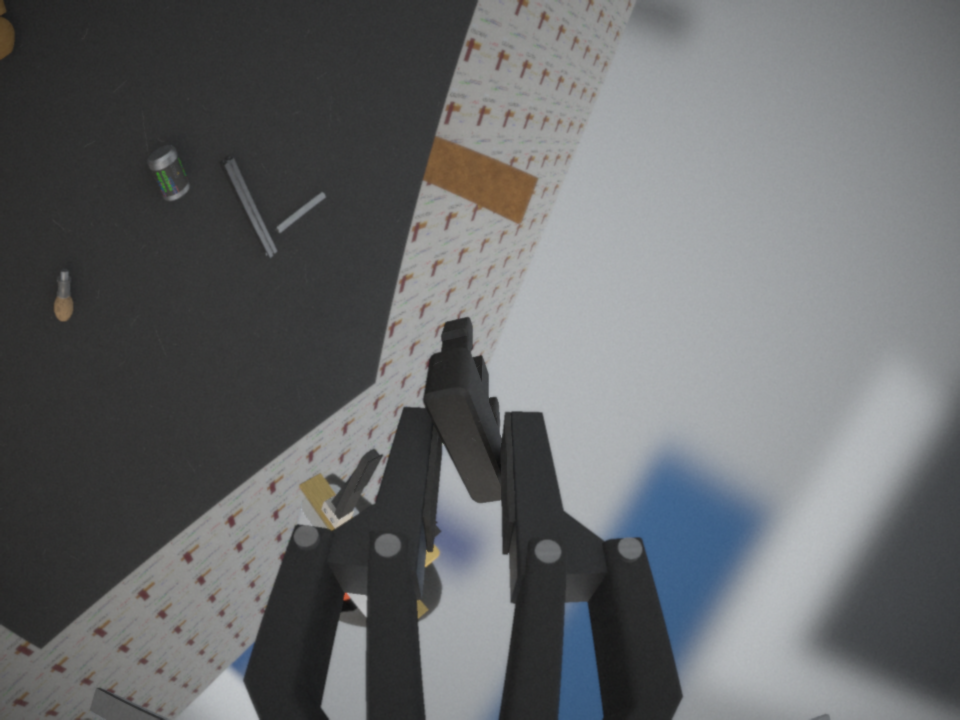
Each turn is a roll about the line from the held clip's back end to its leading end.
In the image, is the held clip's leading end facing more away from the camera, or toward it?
away

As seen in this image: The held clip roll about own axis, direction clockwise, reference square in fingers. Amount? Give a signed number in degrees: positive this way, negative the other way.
-18

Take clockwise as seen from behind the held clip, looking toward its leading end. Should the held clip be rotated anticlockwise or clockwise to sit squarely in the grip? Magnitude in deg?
18° clockwise

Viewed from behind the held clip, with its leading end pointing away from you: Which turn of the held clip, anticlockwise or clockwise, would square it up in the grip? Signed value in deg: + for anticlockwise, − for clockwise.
-18

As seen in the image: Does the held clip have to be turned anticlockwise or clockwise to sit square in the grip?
clockwise
